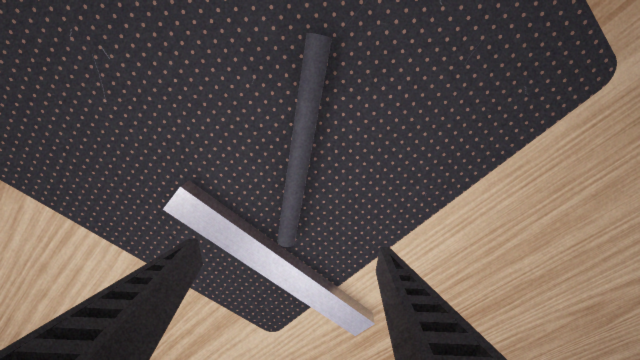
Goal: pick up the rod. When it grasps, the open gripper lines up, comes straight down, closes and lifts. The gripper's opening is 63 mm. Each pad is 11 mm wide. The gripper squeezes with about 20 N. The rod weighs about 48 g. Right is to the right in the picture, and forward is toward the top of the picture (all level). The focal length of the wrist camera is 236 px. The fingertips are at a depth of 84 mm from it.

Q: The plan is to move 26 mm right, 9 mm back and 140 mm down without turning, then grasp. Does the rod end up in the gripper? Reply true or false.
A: false

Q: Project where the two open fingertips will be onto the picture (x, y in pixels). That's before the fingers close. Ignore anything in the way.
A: [304, 154] and [373, 157]
